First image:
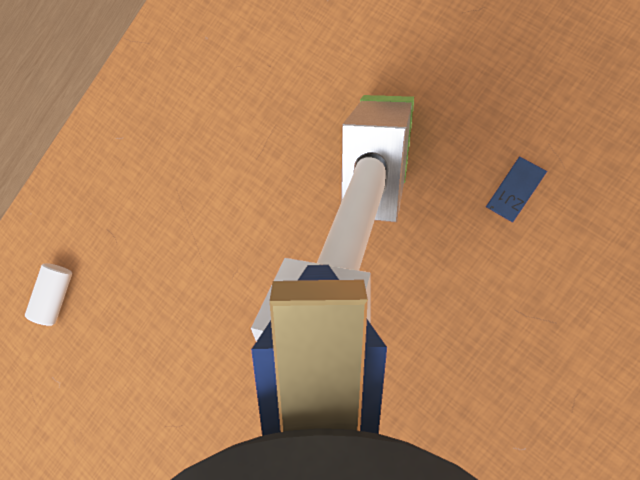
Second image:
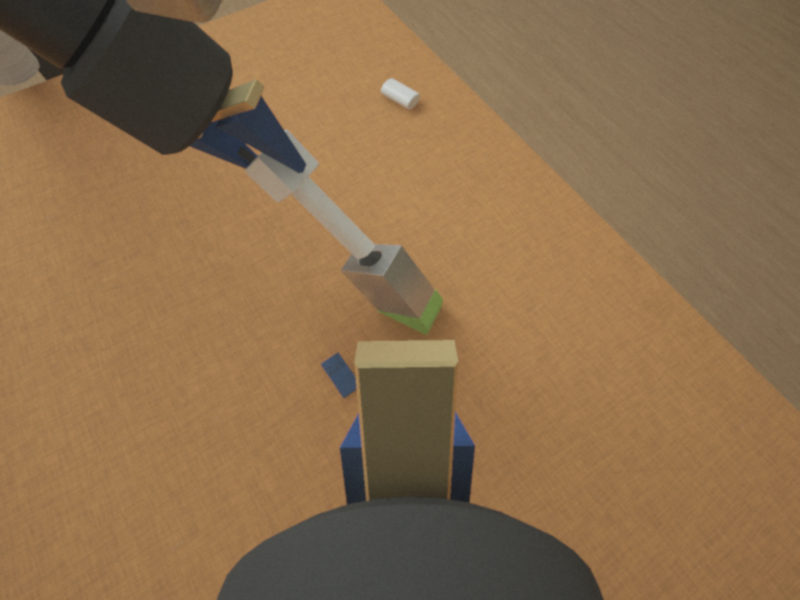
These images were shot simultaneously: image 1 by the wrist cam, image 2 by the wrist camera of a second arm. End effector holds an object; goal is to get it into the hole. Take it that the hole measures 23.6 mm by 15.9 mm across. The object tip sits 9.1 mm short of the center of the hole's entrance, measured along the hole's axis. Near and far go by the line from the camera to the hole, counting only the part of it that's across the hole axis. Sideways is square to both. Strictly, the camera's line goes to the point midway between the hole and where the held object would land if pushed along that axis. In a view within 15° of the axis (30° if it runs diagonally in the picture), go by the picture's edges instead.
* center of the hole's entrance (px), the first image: (370, 176)
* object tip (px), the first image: (370, 176)
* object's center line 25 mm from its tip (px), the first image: (358, 209)
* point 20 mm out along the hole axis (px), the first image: (364, 191)
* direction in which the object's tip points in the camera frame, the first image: [0.29, -0.70, 0.65]
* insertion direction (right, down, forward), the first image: [0.24, -0.48, 0.84]
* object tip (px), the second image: (365, 251)
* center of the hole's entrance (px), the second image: (369, 257)
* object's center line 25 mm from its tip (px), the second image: (343, 229)
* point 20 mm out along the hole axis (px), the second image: (355, 241)
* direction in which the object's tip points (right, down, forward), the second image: [0.64, 0.64, 0.42]
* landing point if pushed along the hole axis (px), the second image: (371, 259)
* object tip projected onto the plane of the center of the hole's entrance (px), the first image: (372, 170)

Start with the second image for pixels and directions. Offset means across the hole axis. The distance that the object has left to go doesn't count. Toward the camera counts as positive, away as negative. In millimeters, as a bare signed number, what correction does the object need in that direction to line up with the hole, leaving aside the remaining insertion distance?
-3

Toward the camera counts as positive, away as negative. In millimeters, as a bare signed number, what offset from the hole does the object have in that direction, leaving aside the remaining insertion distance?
3

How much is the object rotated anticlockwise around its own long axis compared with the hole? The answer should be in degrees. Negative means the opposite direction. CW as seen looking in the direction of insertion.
0

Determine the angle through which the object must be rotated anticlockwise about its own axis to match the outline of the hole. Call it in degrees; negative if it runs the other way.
0

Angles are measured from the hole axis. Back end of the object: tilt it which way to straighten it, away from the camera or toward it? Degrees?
Toward the camera, 16°

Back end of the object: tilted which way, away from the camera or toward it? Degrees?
Away from the camera, 16°

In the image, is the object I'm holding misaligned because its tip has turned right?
Yes

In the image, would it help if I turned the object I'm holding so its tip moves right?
No
